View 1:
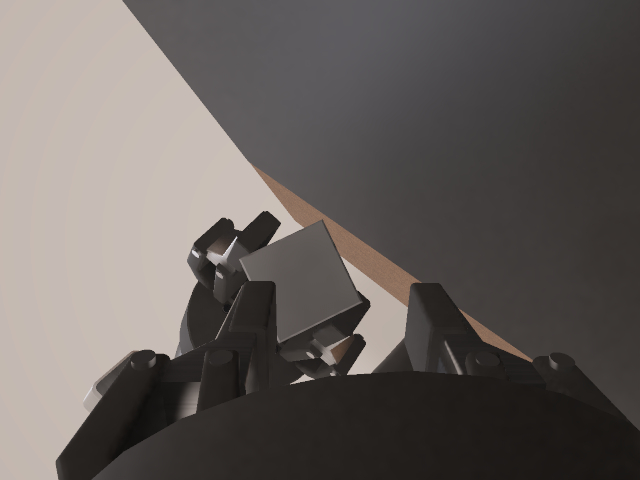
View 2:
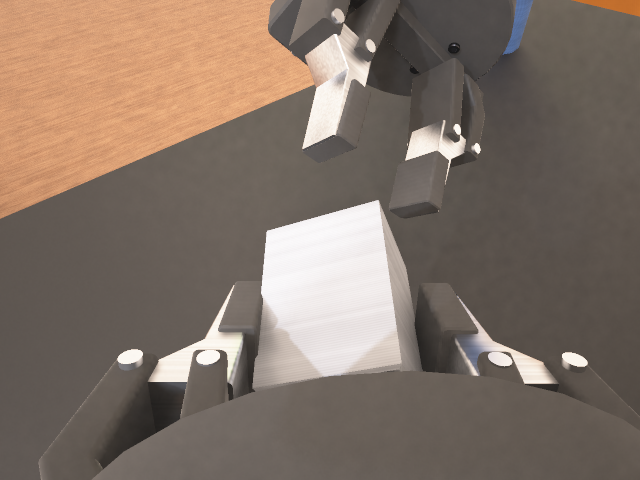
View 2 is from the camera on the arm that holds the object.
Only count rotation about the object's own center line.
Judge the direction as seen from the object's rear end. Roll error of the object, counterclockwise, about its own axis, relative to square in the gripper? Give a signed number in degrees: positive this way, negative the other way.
+23

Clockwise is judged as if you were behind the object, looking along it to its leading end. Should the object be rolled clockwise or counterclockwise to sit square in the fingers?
Clockwise

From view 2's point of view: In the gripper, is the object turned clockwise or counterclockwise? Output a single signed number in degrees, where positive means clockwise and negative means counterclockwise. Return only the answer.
-23

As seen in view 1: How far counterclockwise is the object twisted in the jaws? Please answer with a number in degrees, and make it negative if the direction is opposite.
-23
